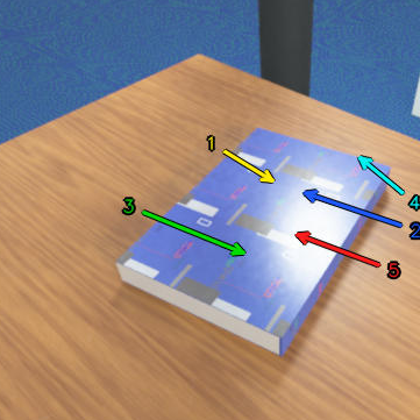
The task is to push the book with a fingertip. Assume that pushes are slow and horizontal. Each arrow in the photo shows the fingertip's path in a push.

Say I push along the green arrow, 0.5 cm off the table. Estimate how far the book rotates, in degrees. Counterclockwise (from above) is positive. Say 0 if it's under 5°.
20
